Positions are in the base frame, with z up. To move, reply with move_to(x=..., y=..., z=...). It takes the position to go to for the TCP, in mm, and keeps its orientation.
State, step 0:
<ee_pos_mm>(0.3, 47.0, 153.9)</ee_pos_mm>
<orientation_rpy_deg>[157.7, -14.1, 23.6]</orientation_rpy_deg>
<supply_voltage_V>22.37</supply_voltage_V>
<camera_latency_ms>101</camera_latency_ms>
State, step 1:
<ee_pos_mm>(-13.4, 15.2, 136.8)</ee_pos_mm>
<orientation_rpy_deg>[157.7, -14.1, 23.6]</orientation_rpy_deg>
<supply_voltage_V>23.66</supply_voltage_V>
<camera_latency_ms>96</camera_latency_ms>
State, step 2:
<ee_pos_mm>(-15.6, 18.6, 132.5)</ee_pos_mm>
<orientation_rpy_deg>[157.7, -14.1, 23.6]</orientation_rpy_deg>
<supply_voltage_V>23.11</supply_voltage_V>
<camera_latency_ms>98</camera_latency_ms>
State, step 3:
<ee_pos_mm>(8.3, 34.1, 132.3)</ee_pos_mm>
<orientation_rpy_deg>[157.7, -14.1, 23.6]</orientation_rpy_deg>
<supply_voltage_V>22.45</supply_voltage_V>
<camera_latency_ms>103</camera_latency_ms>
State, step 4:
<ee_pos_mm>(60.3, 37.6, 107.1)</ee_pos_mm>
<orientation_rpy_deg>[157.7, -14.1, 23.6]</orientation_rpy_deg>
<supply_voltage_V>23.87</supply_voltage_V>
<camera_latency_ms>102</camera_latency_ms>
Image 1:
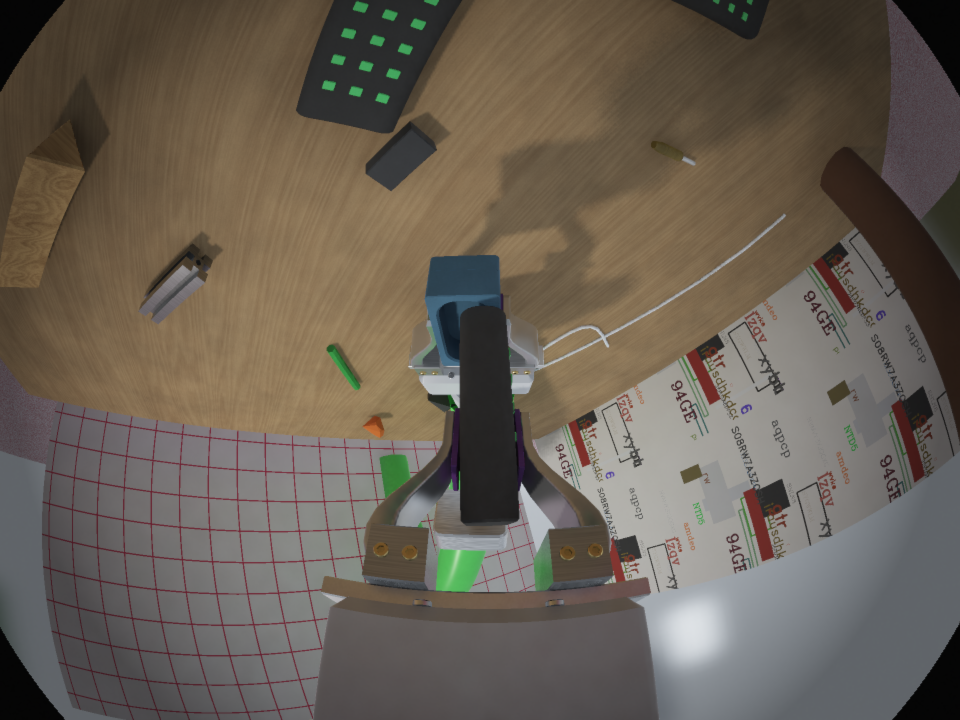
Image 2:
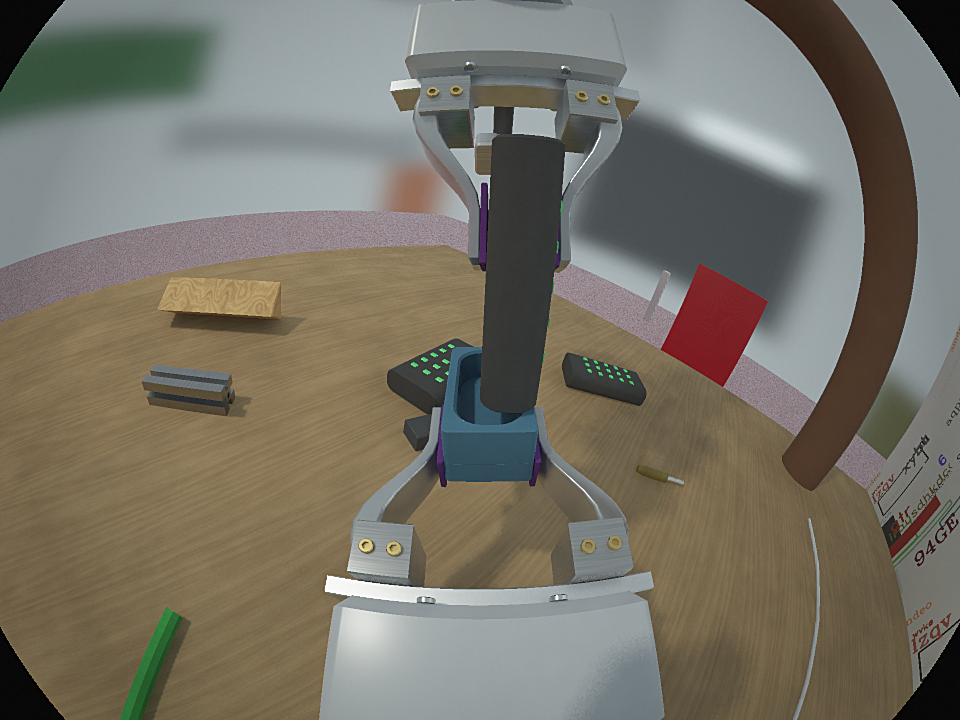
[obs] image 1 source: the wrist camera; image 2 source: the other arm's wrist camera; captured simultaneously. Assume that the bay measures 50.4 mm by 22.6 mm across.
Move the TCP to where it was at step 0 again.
move_to(x=0.3, y=47.0, z=153.9)
